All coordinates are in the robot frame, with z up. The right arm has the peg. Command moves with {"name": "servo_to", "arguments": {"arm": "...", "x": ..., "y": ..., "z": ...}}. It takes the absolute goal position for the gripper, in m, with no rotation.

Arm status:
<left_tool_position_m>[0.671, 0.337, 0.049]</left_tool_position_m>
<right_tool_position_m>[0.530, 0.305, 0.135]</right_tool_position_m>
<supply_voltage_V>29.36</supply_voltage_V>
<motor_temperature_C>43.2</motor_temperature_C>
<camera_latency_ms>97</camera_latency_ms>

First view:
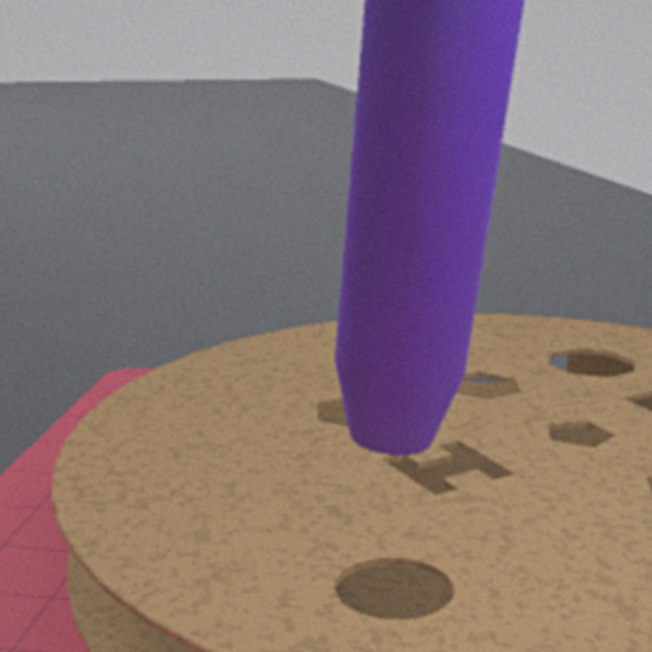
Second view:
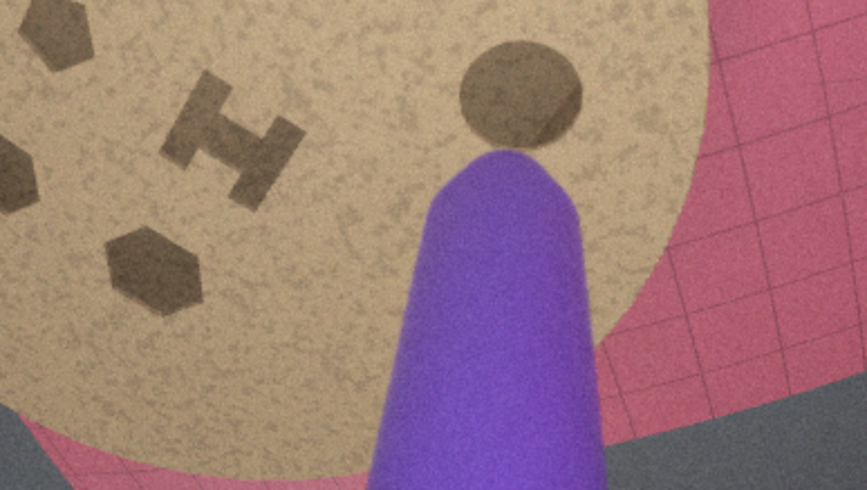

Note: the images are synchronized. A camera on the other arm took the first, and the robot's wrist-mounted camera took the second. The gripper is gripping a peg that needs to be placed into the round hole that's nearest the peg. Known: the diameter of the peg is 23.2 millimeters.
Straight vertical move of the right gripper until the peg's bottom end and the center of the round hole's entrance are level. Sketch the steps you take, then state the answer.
Now at [0.530, 0.305, 0.135]
Move by [0.000, 0.000, -0.030]
x: 0.530 + 0.000 = 0.530
y: 0.305 + 0.000 = 0.305
z: 0.135 - 0.030 = 0.105
Answer: {"name": "servo_to", "arguments": {"arm": "right", "x": 0.530, "y": 0.305, "z": 0.105}}
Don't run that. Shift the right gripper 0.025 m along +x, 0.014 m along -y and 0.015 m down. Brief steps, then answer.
Now at [0.530, 0.305, 0.135]
Move by [0.025, -0.014, -0.015]
x: 0.530 + 0.025 = 0.555
y: 0.305 - 0.014 = 0.291
z: 0.135 - 0.015 = 0.120
Answer: {"name": "servo_to", "arguments": {"arm": "right", "x": 0.555, "y": 0.291, "z": 0.120}}
